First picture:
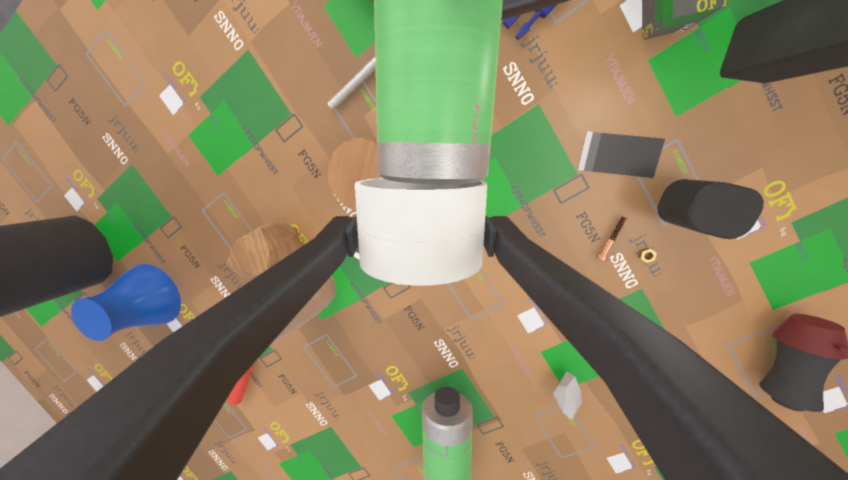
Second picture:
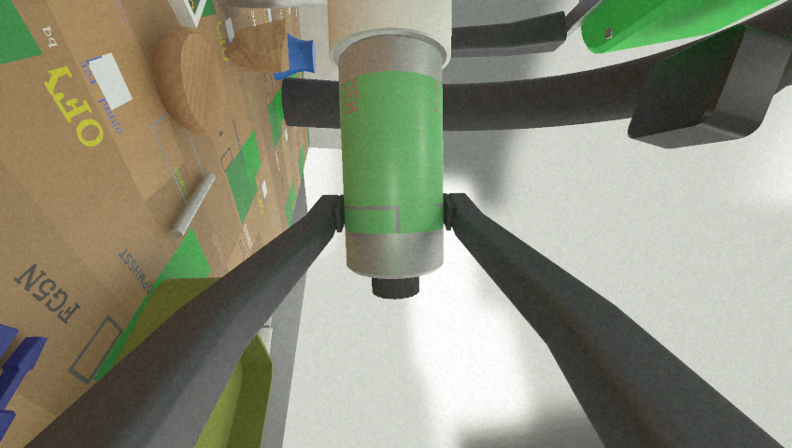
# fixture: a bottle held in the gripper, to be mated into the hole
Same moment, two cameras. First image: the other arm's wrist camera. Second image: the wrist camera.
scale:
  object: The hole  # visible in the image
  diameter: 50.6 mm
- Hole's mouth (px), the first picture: [421, 182]
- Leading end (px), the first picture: [432, 178]
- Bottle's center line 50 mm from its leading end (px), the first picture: [436, 40]
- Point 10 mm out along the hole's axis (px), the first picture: [421, 157]
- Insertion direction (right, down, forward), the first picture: [0.00, 0.96, 0.28]
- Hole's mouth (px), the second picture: [390, 61]
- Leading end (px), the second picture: [390, 60]
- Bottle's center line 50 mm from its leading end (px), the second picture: [392, 175]
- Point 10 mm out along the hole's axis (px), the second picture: [390, 84]
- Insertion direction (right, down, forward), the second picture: [-0.01, -0.99, -0.12]
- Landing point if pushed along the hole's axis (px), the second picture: [389, 56]
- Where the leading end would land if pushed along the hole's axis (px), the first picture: [432, 182]

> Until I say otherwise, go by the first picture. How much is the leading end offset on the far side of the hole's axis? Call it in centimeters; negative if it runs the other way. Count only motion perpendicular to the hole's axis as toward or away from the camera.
0.0

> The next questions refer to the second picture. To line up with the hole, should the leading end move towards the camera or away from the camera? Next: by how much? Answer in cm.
Away, 0.5 cm

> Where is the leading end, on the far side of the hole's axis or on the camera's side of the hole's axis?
Camera's side
